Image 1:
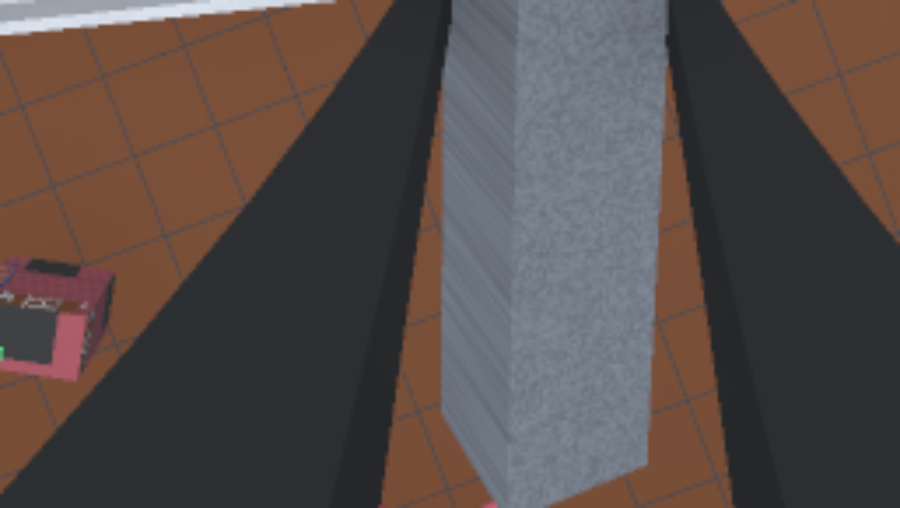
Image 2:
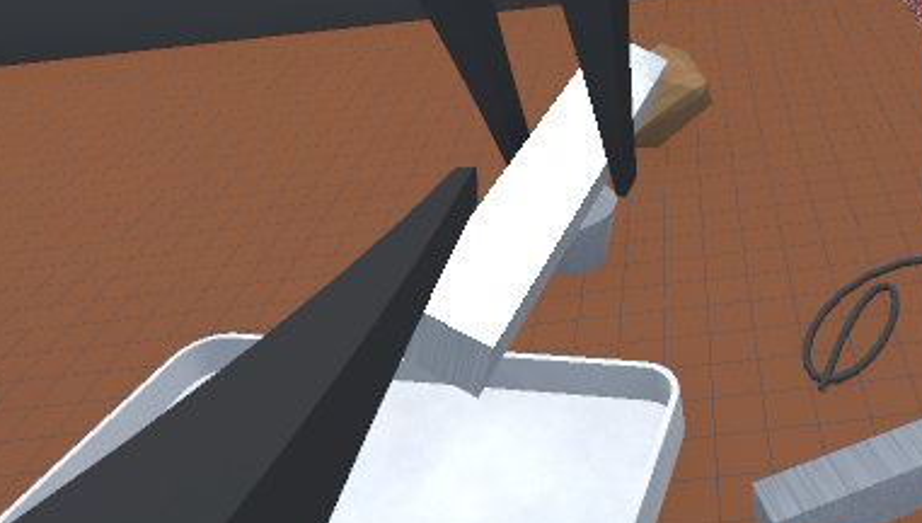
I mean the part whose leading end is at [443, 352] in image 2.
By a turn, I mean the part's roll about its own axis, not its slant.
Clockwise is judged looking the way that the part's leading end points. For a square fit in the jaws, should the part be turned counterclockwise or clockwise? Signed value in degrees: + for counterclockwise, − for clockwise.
-28
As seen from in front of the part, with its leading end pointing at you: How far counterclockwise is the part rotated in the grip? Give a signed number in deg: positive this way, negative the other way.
-28
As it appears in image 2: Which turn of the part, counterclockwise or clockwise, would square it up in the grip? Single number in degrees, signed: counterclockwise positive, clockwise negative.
28
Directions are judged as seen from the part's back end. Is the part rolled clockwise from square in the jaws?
no
